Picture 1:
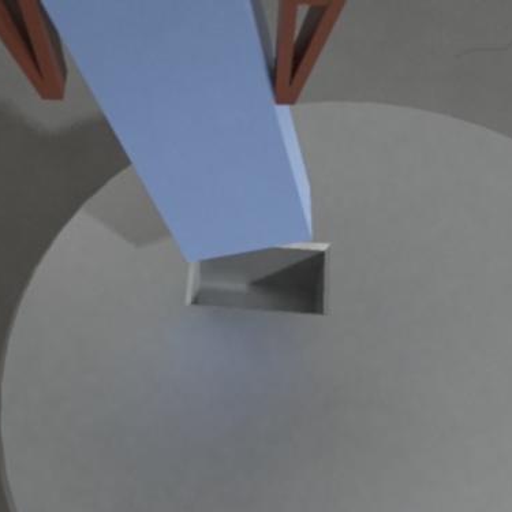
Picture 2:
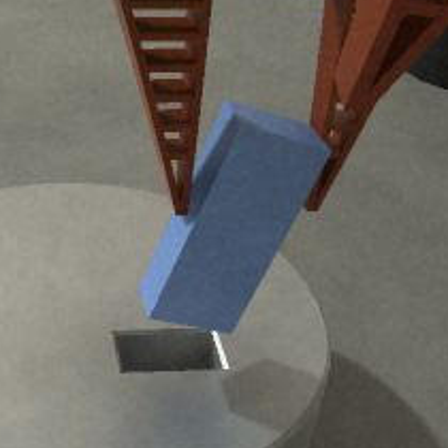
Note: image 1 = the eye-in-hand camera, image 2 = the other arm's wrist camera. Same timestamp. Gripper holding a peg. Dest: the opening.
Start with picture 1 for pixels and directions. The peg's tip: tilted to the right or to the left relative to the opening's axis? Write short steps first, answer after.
Tip at (248,225)
30 mm back along its center line: (182,61)
If it were straight, that would be at (256,59)
The difference has a component of 73.7 px to the left
At about 8.27 px/mm, that's 73.7 / 8.27 = 8.9 mm
Its back end leans asin(8.9 / 30) = 17° that way, so its tip points to the right
=> Right
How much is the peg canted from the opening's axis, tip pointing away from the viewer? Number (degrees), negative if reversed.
-1
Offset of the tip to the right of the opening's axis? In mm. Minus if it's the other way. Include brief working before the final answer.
Tip at (248,225), opening at (259,273)
Gap along the axis ≈ 11.7 mm
Pushed straight in, it lands at (246,268)
Its miss has a component of 13.0 px to the left
Scale that way ≈ 5.64 px/mm
Offset = 13.0 / 5.64 = 2.3 mm
=> -2.3
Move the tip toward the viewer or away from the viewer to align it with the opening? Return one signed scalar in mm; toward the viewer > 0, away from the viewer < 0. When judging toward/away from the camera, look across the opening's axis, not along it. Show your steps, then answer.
Picture 1: tip at (248,225), opening at (259,273)
Picture 2: tip at (185,311), opening at (169,349)
Let g be the gap along the axis, d the offset away from picture 1's camera, and s the offset to the right in picture 1
s ≈ -2.3 mm
In picture 1 it looks 7.5 mm out along the axis: 0.58 g + 0.81 d + 0.01 s = 7.5
In picture 2 it looks 8.9 mm out along the axis: 0.78 g - 0.61 d - 0.16 s = 8.9
Solving: g = 11.7 mm, d = 0.9 mm
=> 0.9
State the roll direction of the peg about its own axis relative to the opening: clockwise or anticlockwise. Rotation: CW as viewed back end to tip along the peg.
Anticlockwise
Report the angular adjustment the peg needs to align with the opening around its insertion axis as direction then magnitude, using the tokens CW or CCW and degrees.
CW 4
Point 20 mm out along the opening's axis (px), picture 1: (265,194)
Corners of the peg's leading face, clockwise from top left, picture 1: (190,211), (309,187), (312,240), (187,262)
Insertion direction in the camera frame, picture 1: [-0.02, 0.39, 0.92]
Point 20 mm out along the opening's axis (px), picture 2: (177,278)
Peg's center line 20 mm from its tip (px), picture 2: (221,239)
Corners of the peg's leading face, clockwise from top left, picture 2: (138,288), (218,304), (231,334), (148,318)
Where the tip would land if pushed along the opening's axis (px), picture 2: (180,351)
